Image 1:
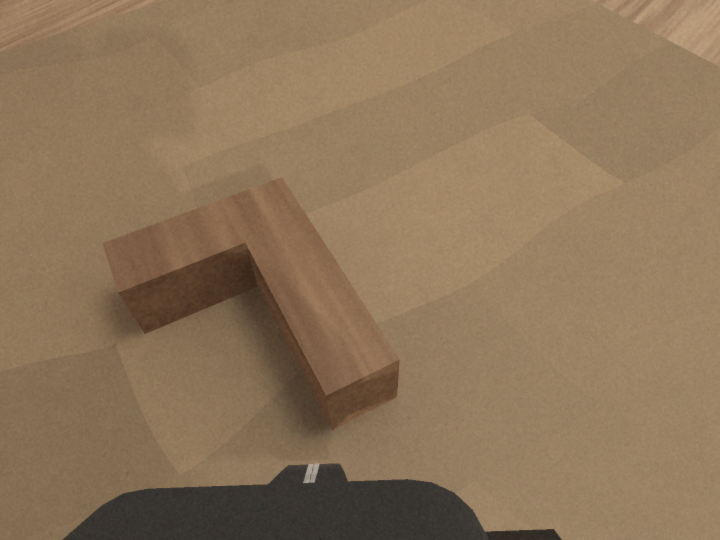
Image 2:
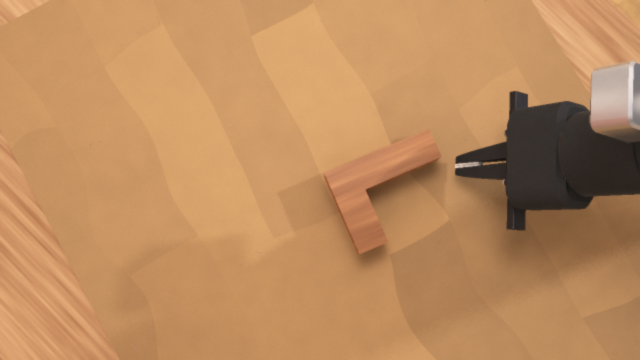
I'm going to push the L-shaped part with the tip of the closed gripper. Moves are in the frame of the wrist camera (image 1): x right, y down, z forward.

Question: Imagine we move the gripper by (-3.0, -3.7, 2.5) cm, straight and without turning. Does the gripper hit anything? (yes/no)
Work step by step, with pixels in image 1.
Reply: Path of the gripper's tip: (314, 472) to (225, 328)
Height above the table: 0.8 cm to 1.1 cm
Nothing is in the way.
Answer: no

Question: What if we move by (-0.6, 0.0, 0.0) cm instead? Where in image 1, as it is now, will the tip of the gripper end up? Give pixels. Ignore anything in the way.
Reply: (293, 474)
